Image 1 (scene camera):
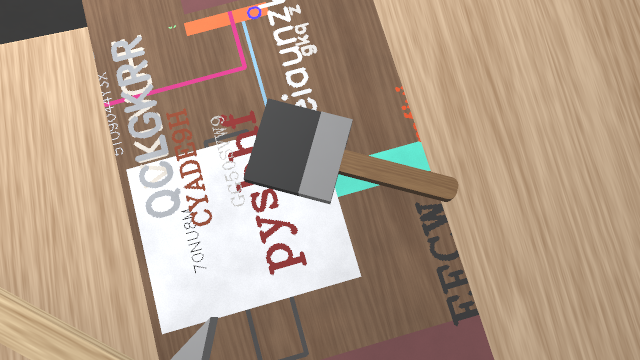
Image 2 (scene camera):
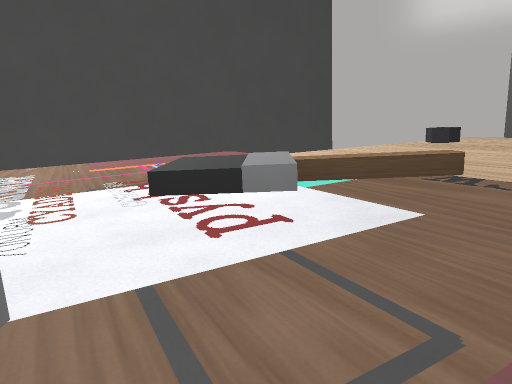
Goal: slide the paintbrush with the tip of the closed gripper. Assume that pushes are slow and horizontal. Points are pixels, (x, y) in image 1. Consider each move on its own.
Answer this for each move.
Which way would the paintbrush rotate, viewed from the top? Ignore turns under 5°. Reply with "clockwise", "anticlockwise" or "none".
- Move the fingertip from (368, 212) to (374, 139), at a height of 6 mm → anticlockwise
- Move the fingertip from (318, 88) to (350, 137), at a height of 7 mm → clockwise
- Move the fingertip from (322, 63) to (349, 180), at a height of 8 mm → clockwise
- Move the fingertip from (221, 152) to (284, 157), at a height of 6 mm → none
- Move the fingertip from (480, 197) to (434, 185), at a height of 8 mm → none
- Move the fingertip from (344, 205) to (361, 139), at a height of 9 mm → anticlockwise
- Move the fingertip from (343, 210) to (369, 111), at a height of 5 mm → anticlockwise
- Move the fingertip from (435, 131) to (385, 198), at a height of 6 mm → clockwise
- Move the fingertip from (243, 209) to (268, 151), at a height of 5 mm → clockwise
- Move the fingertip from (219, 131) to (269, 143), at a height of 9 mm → none
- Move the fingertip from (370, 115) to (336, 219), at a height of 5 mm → clockwise
